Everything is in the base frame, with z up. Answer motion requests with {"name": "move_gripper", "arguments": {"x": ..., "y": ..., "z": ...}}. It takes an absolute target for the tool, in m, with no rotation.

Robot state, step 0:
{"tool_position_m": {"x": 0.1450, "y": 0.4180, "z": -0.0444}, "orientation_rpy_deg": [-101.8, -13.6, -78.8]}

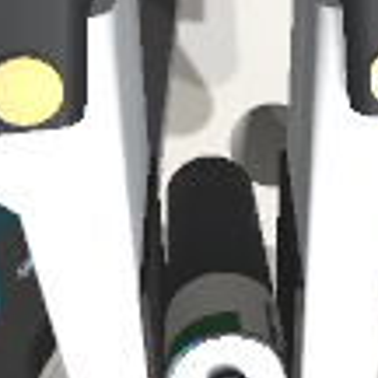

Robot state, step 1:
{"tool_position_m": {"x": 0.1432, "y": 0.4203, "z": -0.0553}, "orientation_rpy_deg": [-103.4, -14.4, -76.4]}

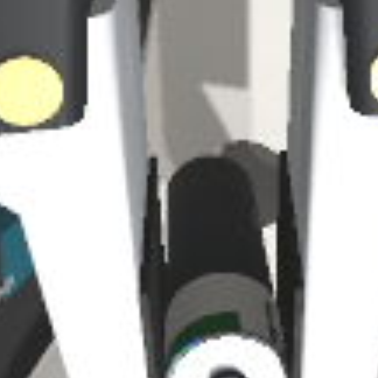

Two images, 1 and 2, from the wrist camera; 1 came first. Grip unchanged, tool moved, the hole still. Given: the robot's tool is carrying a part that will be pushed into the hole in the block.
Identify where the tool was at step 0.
{"x": 0.1450, "y": 0.4180, "z": -0.0444}

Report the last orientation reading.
[-103.4, -14.4, -76.4]
